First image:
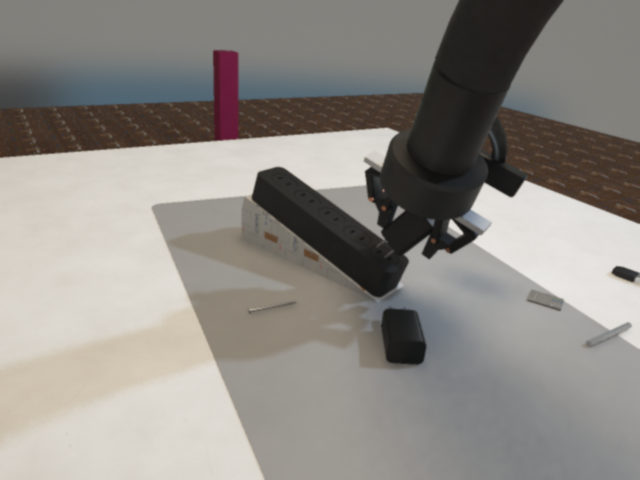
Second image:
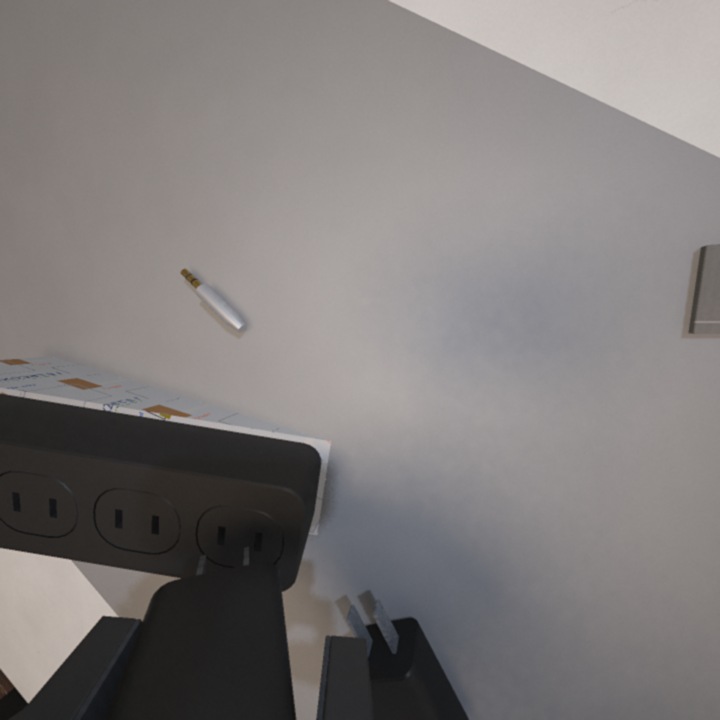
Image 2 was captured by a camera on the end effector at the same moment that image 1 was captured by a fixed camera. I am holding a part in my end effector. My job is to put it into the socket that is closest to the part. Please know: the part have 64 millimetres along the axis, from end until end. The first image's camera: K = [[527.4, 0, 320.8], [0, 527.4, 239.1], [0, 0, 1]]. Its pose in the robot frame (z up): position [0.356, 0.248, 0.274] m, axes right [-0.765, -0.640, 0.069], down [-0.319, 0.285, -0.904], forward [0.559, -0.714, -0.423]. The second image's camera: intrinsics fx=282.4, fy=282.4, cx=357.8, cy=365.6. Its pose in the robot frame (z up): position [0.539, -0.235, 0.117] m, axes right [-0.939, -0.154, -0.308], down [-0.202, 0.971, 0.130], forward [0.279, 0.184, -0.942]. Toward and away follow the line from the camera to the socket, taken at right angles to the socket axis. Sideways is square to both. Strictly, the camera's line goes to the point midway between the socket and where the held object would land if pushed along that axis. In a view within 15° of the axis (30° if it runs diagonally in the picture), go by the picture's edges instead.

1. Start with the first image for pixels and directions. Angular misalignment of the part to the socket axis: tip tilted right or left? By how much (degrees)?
23° left

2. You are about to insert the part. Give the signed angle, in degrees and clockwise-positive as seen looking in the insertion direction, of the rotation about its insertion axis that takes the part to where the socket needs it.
+4°

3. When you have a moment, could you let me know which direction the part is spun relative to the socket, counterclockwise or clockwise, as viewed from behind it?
Counterclockwise

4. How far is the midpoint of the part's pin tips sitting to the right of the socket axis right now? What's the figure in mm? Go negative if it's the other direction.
-3.6

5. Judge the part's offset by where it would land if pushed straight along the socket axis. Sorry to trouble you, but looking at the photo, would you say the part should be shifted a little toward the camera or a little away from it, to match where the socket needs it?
away

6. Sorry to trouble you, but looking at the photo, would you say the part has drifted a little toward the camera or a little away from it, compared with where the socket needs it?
toward

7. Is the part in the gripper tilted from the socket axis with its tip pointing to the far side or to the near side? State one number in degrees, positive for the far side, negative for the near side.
2

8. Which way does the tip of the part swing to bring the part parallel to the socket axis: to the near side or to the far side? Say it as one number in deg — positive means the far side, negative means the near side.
-2
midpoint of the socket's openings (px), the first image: [384, 255]
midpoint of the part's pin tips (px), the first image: [381, 251]
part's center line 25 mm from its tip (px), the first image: [399, 237]
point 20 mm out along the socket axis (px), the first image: [391, 239]
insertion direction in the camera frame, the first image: [-0.28, 0.78, 0.56]
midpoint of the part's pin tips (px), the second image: [225, 559]
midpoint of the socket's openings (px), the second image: [239, 539]
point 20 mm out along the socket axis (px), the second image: [206, 597]
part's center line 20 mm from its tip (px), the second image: [218, 617]
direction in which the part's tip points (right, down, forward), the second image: [-0.35, -0.11, 0.93]
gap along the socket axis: 4.7 mm
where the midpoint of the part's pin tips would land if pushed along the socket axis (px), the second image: [232, 547]
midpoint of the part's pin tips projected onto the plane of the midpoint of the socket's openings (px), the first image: [380, 255]

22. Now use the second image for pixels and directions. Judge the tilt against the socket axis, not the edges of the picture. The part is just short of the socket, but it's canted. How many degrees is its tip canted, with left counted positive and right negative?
+18°

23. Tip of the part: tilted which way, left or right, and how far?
18° to the left

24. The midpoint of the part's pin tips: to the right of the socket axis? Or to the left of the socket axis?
left
